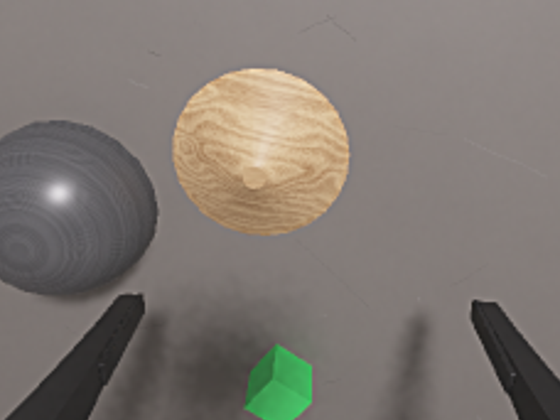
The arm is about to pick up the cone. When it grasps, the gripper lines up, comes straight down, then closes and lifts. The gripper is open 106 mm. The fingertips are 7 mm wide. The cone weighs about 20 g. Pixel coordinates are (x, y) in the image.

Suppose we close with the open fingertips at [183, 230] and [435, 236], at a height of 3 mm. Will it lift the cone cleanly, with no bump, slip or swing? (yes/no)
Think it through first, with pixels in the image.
Way in: clear.
The fingers overlap it by 1 mm from their tips.
They only catch its edge, so the first finger pushes it aside.
Answer: no
